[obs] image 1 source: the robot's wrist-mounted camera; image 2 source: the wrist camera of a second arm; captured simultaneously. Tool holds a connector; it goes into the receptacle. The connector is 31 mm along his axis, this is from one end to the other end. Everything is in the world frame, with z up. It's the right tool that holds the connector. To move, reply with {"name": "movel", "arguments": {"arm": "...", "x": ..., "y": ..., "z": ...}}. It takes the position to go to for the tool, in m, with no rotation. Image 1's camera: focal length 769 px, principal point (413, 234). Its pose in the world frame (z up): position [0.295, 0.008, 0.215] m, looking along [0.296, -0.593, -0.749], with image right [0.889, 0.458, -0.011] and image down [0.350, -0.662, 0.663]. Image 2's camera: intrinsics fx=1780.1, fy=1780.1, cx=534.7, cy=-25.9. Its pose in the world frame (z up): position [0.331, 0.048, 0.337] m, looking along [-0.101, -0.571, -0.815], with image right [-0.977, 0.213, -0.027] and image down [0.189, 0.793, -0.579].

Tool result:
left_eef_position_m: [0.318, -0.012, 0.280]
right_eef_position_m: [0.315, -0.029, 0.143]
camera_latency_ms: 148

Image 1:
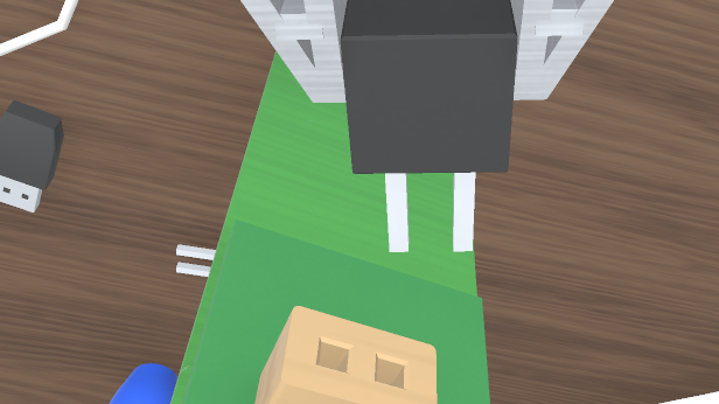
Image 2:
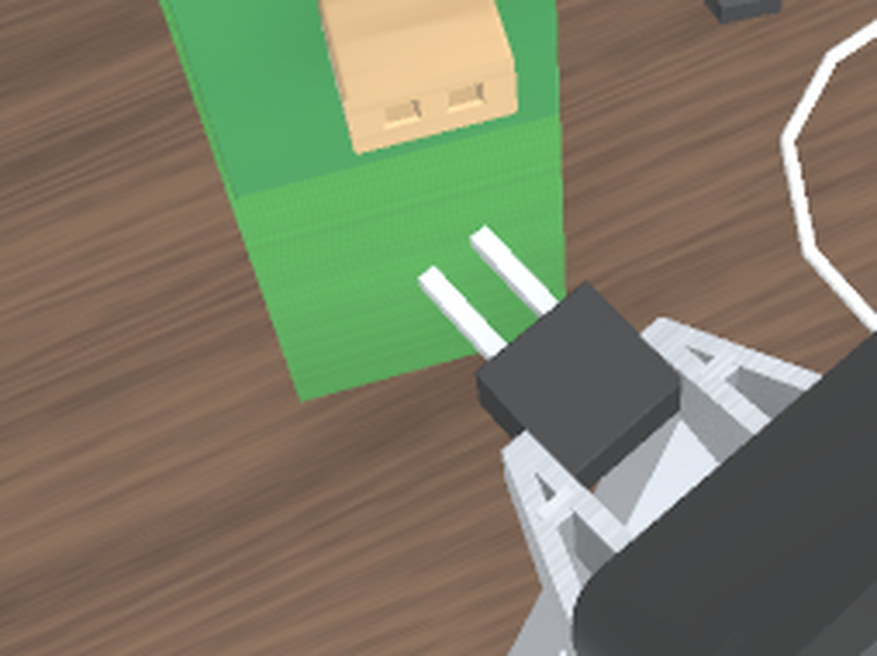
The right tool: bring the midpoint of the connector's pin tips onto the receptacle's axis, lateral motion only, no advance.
{"name": "movel", "arguments": {"arm": "right", "x": 0.313, "y": -0.029, "z": 0.151}}

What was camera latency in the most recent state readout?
148 ms
